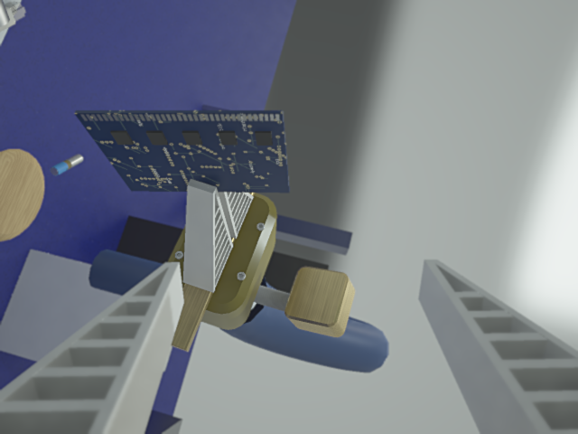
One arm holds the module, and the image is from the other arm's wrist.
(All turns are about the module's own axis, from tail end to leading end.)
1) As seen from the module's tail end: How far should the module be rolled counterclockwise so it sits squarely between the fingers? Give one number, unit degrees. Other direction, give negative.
16.3

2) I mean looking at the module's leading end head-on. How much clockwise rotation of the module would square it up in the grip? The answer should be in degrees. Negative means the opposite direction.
16.3

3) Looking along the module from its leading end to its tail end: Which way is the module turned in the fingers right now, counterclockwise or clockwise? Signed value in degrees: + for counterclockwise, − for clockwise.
16.3
